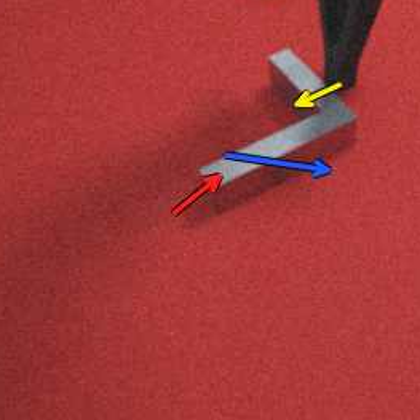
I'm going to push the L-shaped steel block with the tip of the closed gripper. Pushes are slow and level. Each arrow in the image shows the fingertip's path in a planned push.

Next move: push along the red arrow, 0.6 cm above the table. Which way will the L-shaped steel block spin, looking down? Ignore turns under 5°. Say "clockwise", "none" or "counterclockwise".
none
